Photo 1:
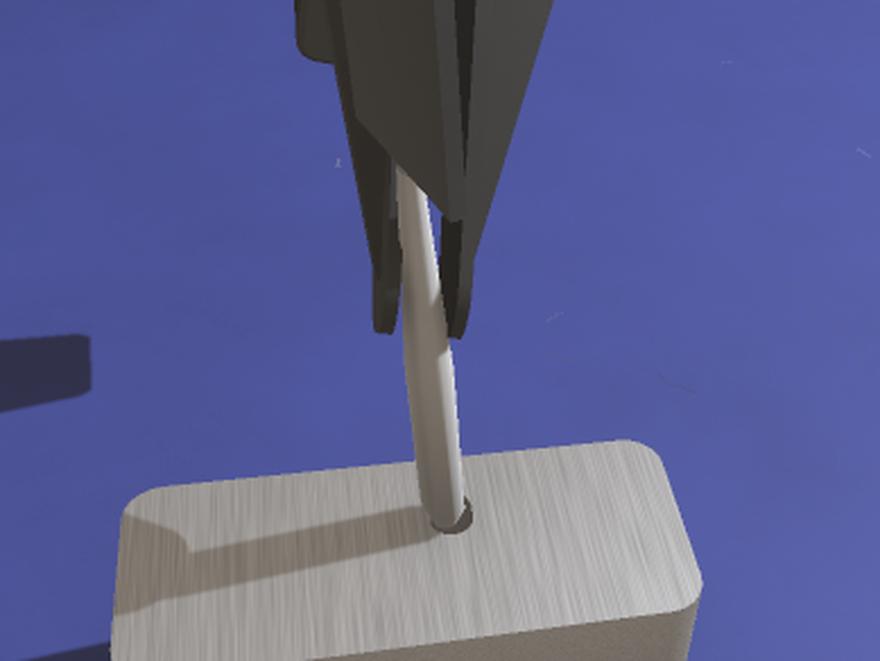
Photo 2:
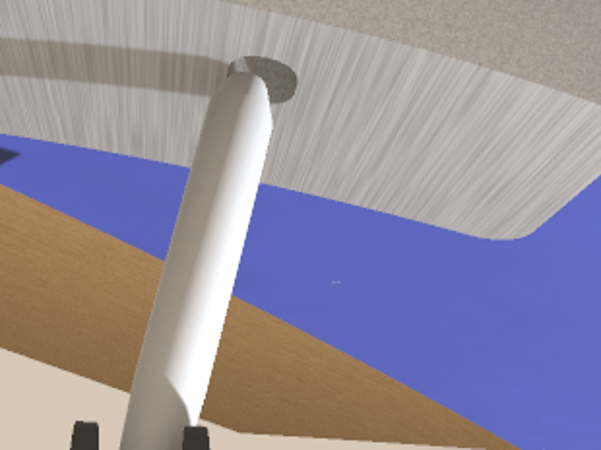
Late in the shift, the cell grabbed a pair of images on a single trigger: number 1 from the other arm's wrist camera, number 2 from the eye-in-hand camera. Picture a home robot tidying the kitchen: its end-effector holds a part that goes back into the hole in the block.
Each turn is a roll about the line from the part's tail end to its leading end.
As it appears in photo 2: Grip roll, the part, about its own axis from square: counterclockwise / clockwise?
Counterclockwise
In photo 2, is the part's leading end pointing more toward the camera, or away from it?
Away
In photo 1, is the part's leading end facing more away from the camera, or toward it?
Away
